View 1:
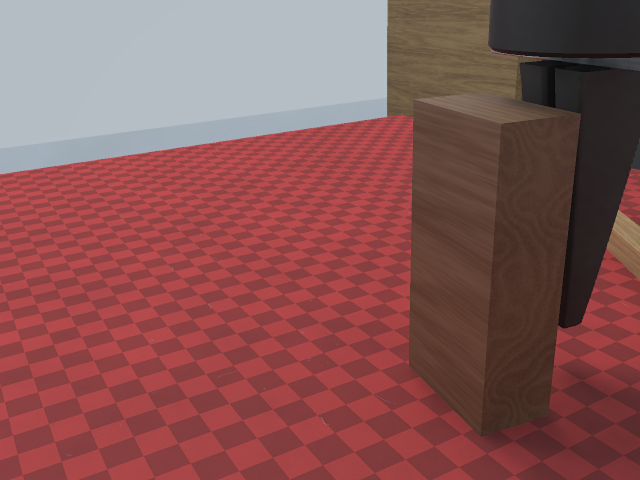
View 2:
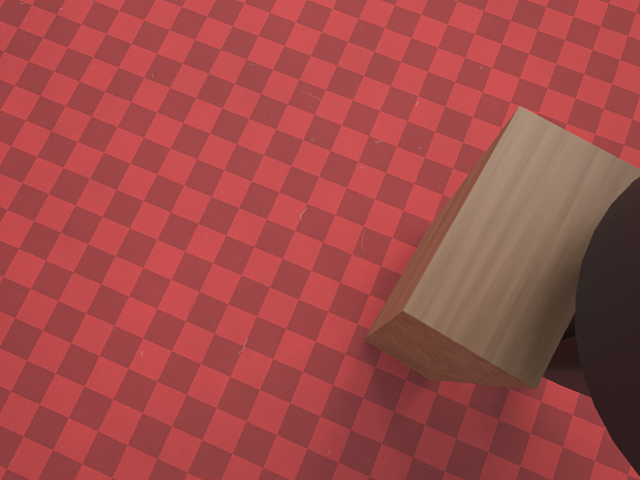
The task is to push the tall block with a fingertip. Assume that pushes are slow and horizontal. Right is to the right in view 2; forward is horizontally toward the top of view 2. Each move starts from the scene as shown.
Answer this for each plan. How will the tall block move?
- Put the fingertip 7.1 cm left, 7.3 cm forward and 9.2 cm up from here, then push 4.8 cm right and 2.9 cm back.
It starts to tip over.
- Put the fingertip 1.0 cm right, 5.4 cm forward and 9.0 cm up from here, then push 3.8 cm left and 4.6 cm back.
It starts to tip over.
